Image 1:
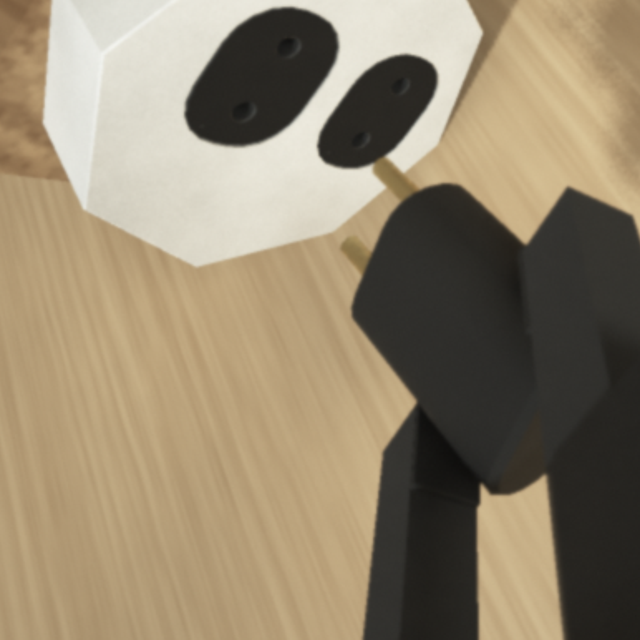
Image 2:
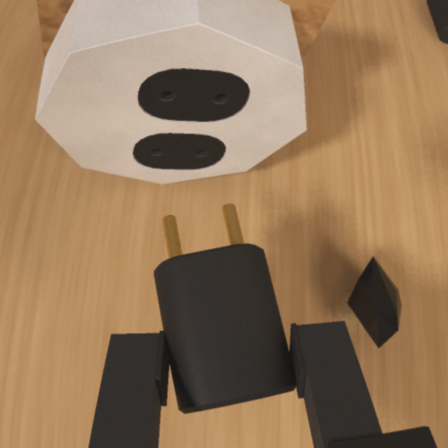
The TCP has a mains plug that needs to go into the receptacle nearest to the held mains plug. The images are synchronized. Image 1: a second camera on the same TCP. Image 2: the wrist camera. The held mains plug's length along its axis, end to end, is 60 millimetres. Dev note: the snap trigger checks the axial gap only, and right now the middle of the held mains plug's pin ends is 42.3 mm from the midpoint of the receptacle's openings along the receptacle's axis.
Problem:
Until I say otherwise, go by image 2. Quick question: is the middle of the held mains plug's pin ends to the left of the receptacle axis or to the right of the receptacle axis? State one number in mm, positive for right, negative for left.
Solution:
-0.4
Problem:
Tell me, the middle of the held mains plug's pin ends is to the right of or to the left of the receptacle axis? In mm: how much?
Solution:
left, 0.4 mm
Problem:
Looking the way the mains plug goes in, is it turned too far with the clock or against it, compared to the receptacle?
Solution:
Against it
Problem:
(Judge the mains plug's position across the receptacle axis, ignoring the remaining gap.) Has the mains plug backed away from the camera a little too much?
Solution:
Yes
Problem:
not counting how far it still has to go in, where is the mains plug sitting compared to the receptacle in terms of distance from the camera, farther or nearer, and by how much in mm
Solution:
farther, 1.8 mm
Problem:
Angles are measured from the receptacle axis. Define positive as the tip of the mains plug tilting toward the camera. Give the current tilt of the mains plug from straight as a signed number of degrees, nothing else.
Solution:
-2
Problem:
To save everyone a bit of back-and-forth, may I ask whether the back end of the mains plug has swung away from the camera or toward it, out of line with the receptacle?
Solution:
Toward
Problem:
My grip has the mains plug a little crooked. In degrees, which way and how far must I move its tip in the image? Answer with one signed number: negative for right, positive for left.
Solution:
-7°
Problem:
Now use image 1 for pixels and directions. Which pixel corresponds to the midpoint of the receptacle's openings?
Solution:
(265, 80)
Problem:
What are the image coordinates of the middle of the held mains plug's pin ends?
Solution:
(363, 204)
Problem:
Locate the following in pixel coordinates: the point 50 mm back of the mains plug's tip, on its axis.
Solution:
(522, 377)
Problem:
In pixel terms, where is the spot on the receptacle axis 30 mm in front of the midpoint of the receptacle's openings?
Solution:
(328, 164)
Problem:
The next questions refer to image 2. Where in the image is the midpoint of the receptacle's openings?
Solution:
(193, 97)
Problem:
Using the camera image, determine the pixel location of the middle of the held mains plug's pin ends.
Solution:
(198, 211)
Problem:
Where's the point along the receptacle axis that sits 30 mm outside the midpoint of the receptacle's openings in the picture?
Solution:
(197, 173)
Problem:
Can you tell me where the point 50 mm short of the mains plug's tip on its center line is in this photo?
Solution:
(232, 370)
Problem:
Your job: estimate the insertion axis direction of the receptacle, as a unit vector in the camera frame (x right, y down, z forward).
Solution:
[-0.09, -0.92, 0.38]
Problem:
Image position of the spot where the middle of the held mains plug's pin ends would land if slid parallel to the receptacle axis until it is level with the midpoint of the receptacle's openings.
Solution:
(192, 100)
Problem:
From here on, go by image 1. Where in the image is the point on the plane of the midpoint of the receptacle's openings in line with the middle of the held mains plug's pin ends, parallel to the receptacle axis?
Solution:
(272, 82)
